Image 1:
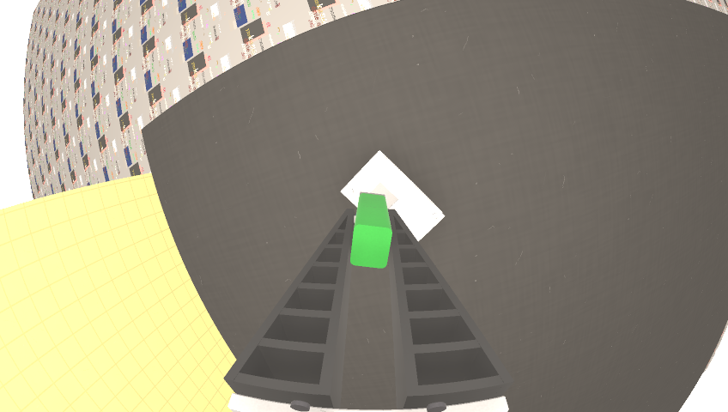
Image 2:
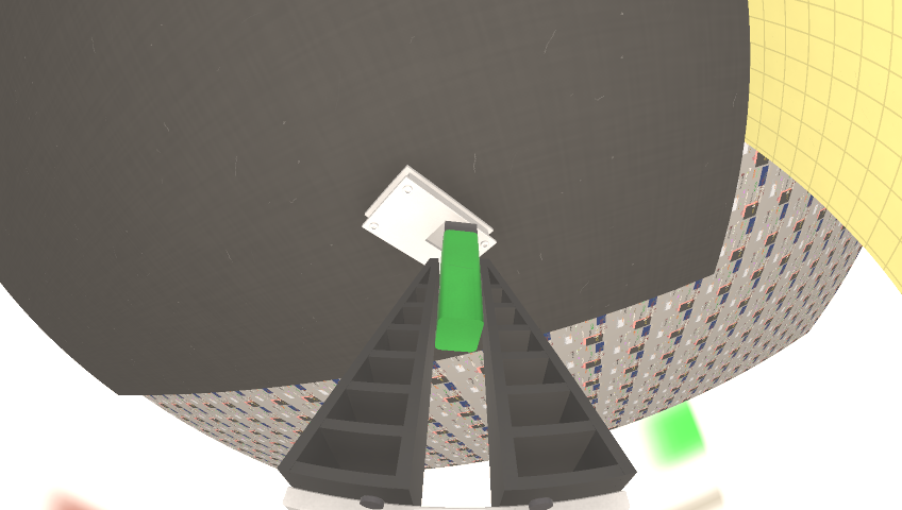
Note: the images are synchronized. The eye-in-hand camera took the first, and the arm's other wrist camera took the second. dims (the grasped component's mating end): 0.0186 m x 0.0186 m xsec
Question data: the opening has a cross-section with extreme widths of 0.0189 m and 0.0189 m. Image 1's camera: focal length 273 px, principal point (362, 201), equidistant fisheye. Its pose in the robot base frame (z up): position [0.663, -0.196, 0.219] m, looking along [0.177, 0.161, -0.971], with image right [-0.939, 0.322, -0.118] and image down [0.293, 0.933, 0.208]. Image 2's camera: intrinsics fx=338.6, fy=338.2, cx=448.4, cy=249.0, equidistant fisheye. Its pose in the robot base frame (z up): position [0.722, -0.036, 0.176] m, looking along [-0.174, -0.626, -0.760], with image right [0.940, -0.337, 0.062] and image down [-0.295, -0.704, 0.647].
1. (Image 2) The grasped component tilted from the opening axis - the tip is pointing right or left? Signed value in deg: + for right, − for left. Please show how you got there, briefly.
Tip at (459, 234)
50 mm back along its center line: (458, 293)
If it were straight, that would be at (467, 297)
The difference has a component of 8.4 px left
At about 2.06 px/mm, that's 8.4 / 2.06 = 4.1 mm
Its rear end leans asin(4.1 / 50) = 5° that way, so its tip points right
Answer: 5
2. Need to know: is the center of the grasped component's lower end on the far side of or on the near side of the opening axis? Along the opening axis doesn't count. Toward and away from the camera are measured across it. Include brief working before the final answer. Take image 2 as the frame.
Tip at (459, 234), opening at (446, 238)
Gap along the axis ≈ 1.4 mm
Pushed straight in, it lands at (458, 233)
Its miss has a component of 4.1 px to the near side
Scale that way ≈ 1.3 px/mm
Offset = 4.1 / 1.3 = 3.2 mm
Answer: Near side
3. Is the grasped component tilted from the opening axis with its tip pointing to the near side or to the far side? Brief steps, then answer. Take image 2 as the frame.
If it were straight, the grasped component would be seen about 38° from end-on
It's seen about 34° from end-on
Its rear end leans 38 - 34 = 4° to the near side, so its tip points to the far side
Answer: Far side
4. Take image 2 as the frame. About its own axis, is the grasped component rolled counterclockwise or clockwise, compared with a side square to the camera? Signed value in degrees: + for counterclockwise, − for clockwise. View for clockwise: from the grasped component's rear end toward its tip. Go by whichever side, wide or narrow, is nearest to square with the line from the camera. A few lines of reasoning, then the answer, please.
Across its tip, its midline runs from (444, 233) to (473, 236)
Square to the camera, that would run from (444, 234) to (473, 234)
So it's rolled about 7° clockwise
Answer: -7
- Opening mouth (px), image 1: (380, 199)
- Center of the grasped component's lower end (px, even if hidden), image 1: (370, 204)
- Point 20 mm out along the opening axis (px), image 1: (379, 205)
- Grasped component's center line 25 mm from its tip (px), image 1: (370, 214)
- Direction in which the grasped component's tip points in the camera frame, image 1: [0.03, -0.27, 0.96]
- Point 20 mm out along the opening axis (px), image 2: (448, 260)
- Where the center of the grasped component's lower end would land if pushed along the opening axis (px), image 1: (371, 204)
